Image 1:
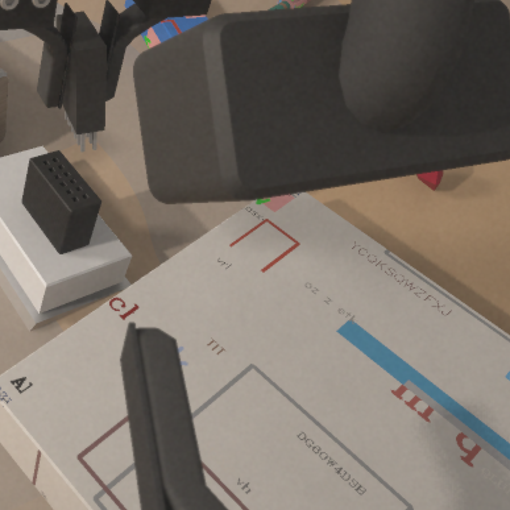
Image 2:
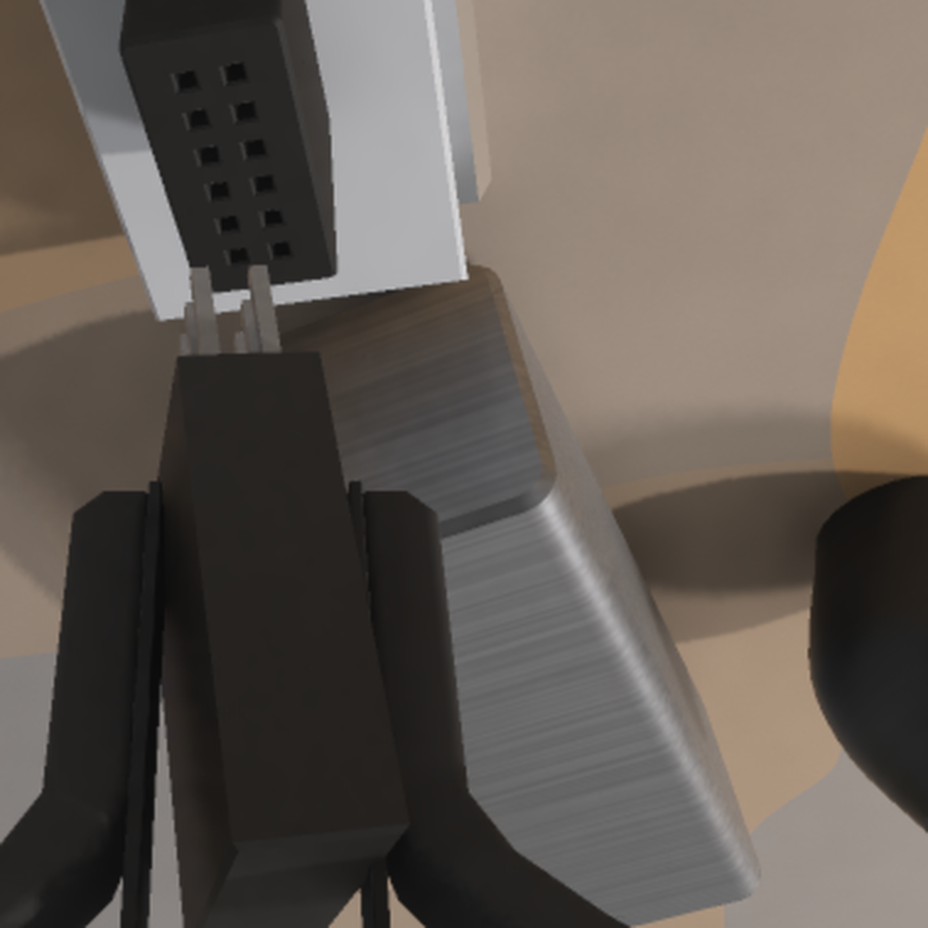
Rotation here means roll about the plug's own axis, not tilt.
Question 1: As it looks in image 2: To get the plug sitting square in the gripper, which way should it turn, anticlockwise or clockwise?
Anticlockwise
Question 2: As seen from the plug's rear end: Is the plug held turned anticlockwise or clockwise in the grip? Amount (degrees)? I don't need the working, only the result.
8 degrees clockwise
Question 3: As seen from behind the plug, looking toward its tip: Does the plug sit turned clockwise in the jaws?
Yes
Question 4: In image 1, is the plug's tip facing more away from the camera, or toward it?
Away
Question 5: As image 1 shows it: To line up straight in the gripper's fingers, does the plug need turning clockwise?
No
